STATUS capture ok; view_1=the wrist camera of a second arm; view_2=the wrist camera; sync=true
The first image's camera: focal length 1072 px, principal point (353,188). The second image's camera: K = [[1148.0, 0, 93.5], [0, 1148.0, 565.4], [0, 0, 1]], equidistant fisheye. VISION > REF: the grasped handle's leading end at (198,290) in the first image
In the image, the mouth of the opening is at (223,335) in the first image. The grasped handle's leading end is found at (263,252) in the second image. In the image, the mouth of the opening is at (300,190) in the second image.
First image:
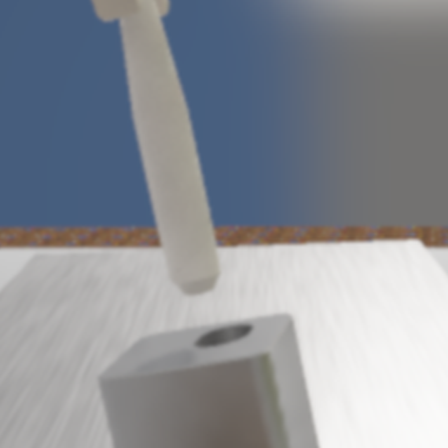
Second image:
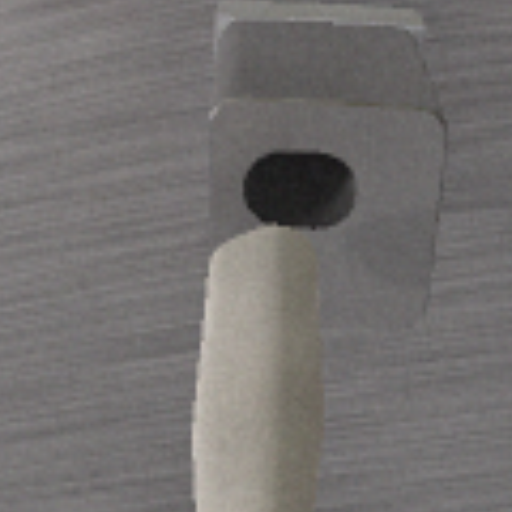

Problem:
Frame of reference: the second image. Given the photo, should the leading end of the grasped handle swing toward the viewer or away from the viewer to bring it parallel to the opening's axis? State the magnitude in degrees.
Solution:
0°
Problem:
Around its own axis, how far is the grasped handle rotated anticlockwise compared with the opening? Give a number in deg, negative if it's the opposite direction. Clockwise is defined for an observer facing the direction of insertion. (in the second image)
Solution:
+28
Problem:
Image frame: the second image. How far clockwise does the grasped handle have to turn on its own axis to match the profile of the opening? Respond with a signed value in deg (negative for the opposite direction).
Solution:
+28
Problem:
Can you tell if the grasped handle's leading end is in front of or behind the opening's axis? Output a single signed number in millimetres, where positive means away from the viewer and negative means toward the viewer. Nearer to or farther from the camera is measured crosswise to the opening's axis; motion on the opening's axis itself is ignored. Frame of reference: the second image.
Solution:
+5
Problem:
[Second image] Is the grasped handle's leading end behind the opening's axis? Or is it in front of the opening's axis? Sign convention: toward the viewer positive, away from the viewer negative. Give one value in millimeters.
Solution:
-5
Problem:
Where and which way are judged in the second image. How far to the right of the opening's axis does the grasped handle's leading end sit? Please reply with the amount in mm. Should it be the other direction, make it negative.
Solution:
-6
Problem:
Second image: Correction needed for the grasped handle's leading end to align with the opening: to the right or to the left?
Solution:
Right
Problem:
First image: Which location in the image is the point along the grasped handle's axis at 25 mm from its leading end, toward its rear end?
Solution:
(176,188)
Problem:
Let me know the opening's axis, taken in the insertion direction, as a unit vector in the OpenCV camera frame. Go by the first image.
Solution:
[0.19, 0.97, 0.12]
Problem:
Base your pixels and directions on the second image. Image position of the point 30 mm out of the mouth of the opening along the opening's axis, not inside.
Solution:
(304,291)
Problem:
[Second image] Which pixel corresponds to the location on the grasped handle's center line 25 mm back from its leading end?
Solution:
(260,346)
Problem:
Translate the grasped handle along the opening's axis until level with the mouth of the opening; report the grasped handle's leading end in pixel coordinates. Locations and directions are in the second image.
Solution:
(263,219)
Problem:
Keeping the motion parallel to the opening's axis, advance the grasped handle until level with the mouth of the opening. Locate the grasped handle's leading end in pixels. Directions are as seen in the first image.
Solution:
(207,332)
